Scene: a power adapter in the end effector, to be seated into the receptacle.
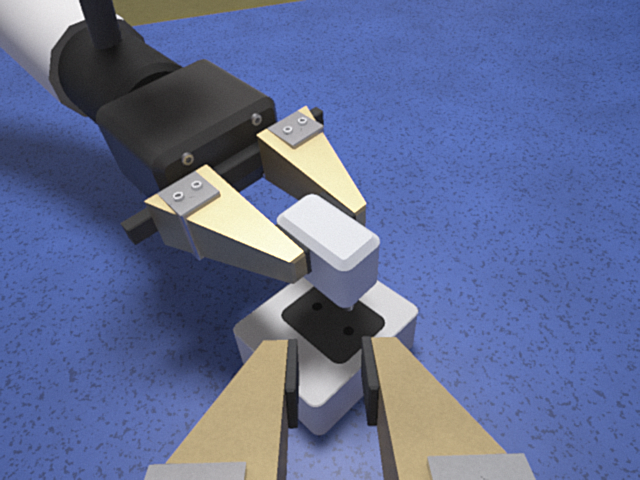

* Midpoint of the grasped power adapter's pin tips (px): (331, 293)
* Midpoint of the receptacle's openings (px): (332, 318)
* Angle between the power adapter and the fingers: 90.0 deg
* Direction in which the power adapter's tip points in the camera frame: [0.06, 0.64, 0.76]
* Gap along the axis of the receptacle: 13 mm
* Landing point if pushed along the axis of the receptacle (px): (332, 312)
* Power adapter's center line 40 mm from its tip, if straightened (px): (327, 222)
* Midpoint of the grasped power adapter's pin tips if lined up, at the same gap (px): (331, 299)
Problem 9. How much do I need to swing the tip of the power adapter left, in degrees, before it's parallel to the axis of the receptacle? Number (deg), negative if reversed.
0.4
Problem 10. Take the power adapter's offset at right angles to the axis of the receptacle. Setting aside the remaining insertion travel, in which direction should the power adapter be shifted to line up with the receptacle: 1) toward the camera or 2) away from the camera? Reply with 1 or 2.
1
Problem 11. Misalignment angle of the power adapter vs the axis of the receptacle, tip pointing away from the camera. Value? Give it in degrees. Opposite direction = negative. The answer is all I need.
6.2
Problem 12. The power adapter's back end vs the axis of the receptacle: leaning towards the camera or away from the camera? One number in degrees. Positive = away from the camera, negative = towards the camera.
-6.2
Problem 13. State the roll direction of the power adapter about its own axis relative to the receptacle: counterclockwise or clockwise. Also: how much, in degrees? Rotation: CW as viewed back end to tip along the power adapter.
Clockwise, 0.1 deg
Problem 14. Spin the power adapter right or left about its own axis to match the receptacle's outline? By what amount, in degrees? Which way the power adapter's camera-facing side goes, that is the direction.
Right, 0.1 deg
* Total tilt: 6.2 deg
